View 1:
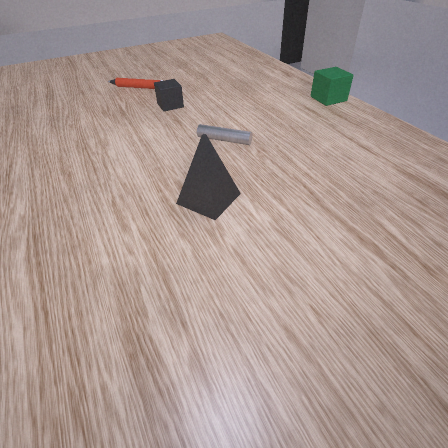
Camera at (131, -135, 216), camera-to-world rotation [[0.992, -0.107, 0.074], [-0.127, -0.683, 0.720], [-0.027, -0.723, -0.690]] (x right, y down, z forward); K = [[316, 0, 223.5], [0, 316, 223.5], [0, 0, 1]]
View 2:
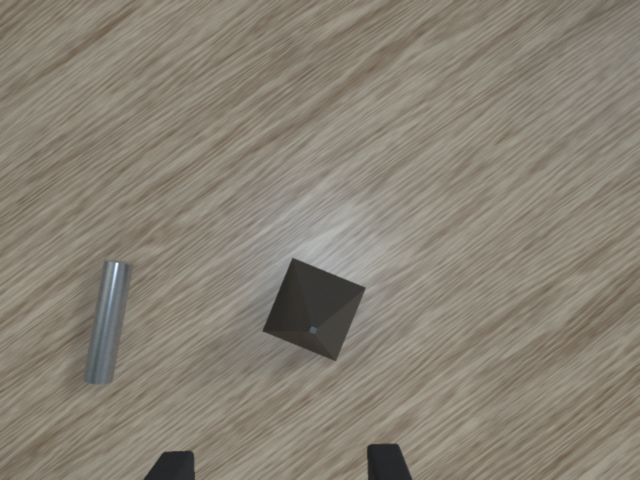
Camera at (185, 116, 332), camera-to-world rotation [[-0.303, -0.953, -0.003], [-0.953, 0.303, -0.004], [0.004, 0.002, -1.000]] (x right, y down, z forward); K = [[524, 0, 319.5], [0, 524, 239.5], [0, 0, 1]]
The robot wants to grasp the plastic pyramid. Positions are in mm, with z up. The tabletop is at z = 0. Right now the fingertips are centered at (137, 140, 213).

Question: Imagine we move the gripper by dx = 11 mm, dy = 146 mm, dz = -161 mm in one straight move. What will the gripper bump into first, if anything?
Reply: Nothing
